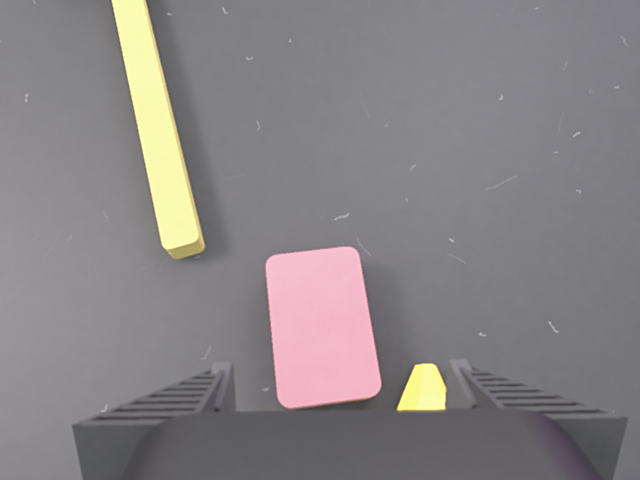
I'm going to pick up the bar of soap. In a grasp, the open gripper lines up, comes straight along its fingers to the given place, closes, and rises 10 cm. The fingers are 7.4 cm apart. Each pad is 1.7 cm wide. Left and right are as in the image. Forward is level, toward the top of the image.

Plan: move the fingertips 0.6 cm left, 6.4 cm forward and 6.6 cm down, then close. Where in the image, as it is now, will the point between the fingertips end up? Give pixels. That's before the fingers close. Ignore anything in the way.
(320, 270)

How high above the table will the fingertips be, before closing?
3.6 cm

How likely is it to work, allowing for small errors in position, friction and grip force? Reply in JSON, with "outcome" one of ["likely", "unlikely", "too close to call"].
{"outcome": "unlikely"}
